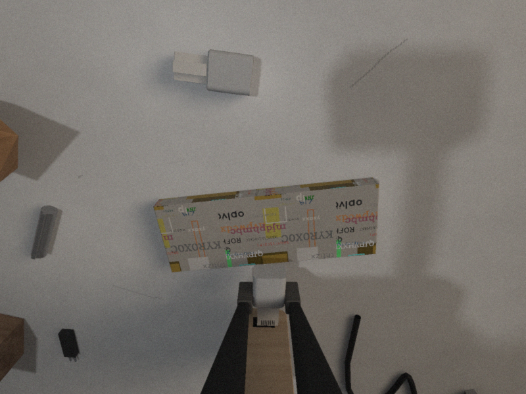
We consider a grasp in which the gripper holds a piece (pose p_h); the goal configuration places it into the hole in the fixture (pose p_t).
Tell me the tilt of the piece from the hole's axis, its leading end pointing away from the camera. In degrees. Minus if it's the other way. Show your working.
Leading end at [267, 321]
30 mm back along its center line: [269, 278]
If it were straight, that would be at [269, 278]
The difference has a component of 0.0 px farther from the camera
At about 1.23 px/mm, that's 0.0 / 1.23 = 0.0 mm
Its tail end leans asin(0.0 / 30) = 0° that way
Final answer: 0

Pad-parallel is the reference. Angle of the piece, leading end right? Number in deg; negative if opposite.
-1

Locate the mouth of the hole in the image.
[263, 322]

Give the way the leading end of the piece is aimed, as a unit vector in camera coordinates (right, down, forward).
[-0.02, 0.92, 0.40]

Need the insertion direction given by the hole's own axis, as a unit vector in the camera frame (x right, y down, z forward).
[-0.03, 0.92, 0.40]

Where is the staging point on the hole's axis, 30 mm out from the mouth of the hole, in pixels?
[265, 279]

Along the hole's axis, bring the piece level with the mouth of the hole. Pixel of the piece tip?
[267, 323]

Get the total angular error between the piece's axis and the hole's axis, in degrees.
0°
